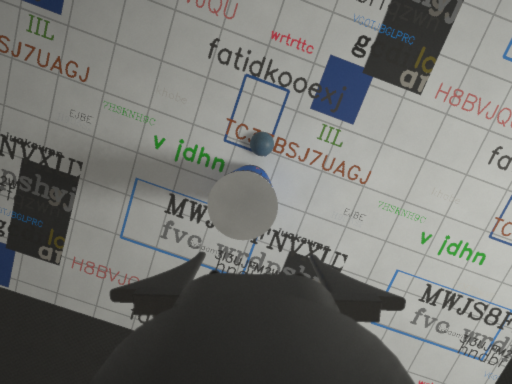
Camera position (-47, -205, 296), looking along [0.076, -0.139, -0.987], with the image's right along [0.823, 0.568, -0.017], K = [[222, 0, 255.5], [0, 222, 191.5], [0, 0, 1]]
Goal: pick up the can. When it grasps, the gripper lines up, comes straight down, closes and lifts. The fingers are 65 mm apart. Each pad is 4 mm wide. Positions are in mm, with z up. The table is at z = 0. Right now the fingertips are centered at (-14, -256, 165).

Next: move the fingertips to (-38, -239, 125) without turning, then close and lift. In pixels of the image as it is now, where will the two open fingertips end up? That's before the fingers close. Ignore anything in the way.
(203, 198) and (286, 200)

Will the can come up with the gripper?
Yes.
